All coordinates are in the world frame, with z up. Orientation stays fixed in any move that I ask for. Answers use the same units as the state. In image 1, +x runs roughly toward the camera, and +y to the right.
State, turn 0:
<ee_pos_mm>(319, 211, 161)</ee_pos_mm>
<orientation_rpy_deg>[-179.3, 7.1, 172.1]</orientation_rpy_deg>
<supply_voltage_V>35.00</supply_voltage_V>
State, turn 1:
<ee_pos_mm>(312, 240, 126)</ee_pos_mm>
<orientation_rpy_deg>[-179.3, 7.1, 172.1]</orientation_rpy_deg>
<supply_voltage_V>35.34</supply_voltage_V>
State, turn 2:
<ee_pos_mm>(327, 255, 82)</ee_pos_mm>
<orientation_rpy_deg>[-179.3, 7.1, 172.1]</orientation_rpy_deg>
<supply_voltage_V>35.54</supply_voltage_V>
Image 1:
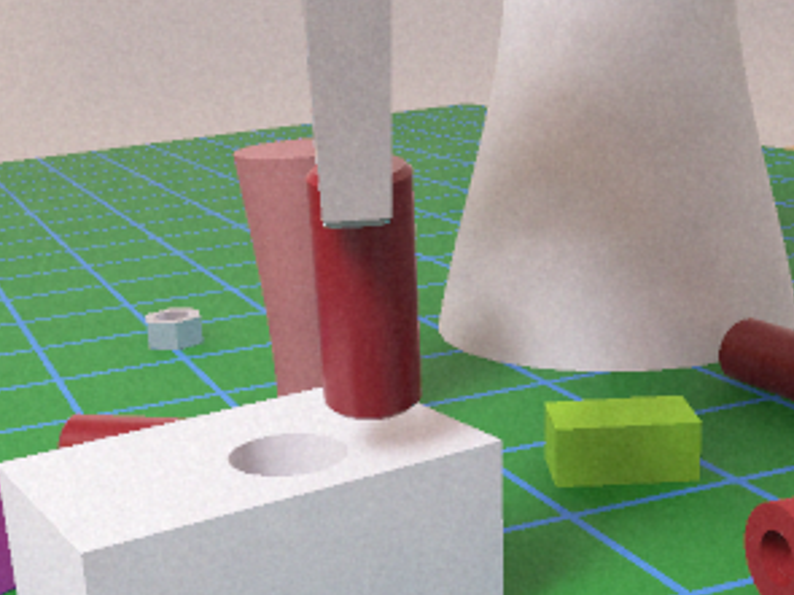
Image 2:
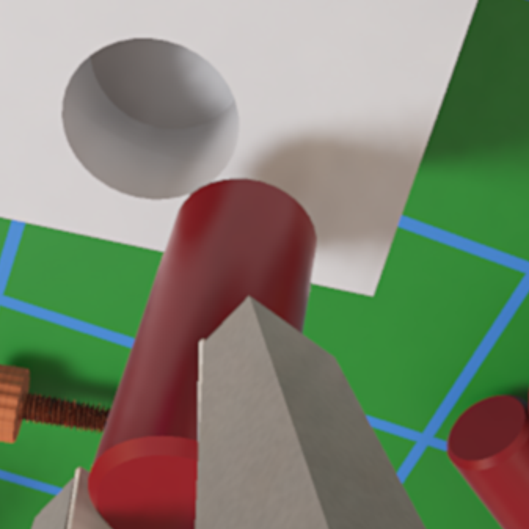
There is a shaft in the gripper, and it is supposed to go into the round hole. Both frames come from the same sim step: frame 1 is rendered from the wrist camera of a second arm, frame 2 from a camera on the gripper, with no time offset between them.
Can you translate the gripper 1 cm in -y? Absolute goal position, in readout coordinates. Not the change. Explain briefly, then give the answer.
Now at (327, 255, 82)
Move by (0, -10, 0)
x: 327 + 0 = 327
y: 255 - 10 = 245
z: 82 + 0 = 82
So: (327, 245, 82)
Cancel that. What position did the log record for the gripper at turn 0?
(319, 211, 161)
